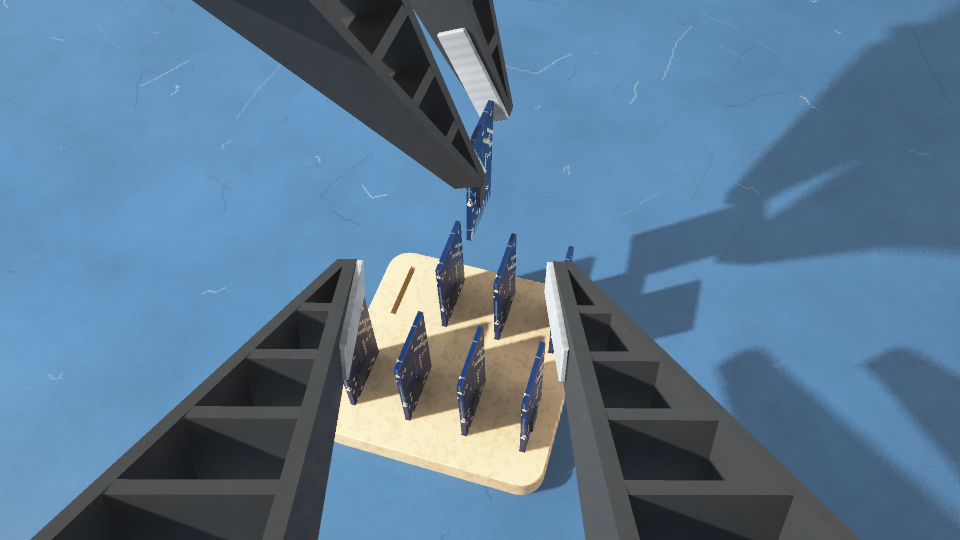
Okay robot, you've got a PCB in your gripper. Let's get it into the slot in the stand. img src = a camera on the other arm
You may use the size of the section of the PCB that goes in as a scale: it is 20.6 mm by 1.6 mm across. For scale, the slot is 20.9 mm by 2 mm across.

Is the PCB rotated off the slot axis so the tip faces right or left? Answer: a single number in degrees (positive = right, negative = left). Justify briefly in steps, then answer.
Tip at (478, 217)
30 mm back along its center line: (480, 145)
If it were straight, that would be at (475, 149)
The difference has a component of 4.9 px right
At about 3.51 px/mm, that's 4.9 / 3.51 = 1.4 mm
Its top leans asin(1.4 / 30) = 3° that way, so its tip points left
Final answer: -3

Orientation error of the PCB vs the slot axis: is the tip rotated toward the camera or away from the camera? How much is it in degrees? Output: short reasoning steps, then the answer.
If it were straight, the PCB would be seen about 40° from end-on
It's seen about 43° from end-on
Its top leans 43 - 40 = 3° away from the camera, so its tip points toward the camera
Final answer: Toward, 3 degrees

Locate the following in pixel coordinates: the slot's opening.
(403, 289)

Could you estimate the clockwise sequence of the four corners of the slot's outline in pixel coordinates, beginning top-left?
(411, 266), (416, 267), (395, 314), (390, 312)

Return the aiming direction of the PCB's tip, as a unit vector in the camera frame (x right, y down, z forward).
[-0.02, 0.63, 0.78]

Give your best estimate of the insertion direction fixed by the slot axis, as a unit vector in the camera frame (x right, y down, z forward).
[0.02, 0.59, 0.81]

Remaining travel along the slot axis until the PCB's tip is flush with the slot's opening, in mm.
37.4 mm

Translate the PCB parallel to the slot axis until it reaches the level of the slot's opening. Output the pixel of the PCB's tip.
(481, 284)

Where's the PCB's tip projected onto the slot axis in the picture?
(390, 222)
